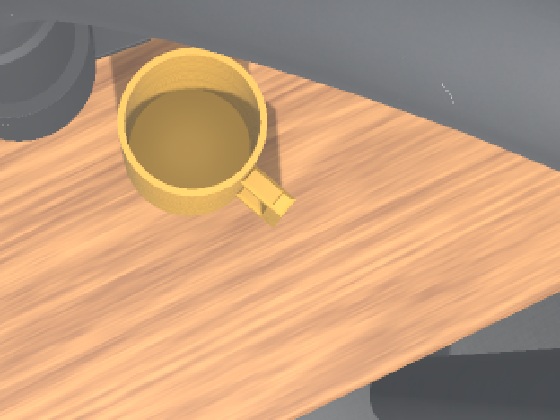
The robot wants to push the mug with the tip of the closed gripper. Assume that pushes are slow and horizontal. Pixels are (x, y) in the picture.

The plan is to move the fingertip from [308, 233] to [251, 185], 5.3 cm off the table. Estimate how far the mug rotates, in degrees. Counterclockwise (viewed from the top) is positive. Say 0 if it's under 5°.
0
